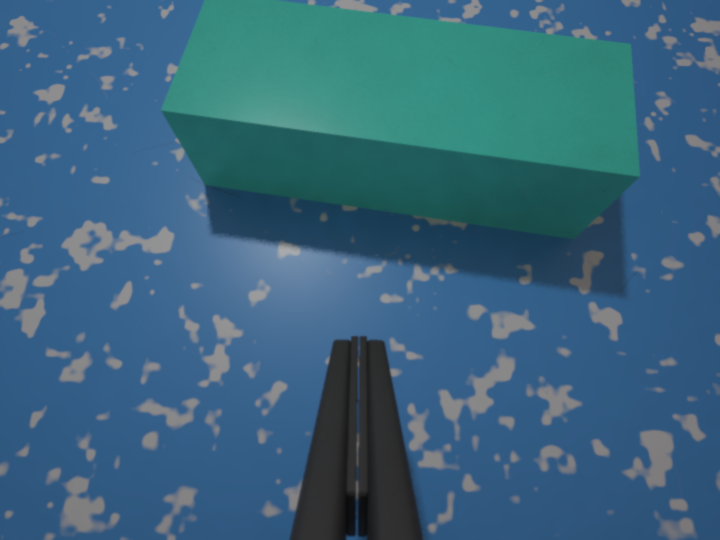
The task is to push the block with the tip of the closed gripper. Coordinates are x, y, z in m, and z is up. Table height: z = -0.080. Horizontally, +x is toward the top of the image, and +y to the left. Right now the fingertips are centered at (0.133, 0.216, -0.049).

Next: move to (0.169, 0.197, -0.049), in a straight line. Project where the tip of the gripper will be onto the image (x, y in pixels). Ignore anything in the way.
(438, 209)

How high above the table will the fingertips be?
0.031 m

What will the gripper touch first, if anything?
Nothing
